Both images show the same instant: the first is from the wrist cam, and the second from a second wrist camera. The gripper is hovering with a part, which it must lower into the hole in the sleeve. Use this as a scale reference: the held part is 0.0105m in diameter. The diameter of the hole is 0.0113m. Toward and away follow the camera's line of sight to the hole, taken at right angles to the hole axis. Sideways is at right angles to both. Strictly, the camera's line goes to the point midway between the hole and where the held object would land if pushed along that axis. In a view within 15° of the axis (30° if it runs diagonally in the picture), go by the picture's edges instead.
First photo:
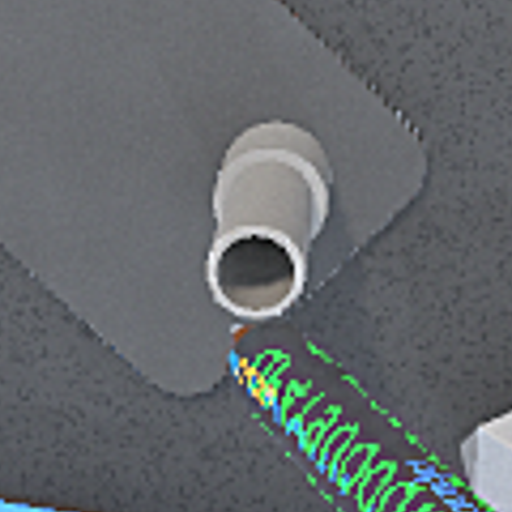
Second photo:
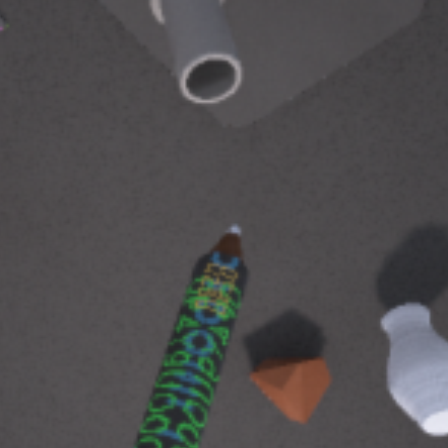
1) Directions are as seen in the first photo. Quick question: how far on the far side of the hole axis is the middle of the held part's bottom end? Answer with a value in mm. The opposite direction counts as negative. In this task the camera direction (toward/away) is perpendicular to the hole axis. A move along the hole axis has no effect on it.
-6.8
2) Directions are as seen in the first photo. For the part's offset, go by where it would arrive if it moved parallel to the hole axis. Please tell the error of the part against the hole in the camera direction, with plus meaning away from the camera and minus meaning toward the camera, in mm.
-6.8 mm
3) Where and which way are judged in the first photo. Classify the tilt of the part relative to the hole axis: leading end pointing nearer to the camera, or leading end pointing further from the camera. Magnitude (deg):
Further, 7°
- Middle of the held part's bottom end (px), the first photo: (235, 330)
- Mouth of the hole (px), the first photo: (255, 273)
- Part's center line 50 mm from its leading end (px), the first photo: (387, 484)
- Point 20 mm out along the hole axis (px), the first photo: (245, 322)
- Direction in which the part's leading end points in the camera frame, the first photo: [-0.37, -0.17, 0.92]
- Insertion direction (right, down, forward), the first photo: [0.01, -0.21, 0.98]
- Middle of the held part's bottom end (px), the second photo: (235, 226)
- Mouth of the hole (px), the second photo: (211, 79)
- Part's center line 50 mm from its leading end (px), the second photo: (176, 413)
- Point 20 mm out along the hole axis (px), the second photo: (227, 135)
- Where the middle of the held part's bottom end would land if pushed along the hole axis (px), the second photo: (202, 104)
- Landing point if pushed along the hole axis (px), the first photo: (258, 227)
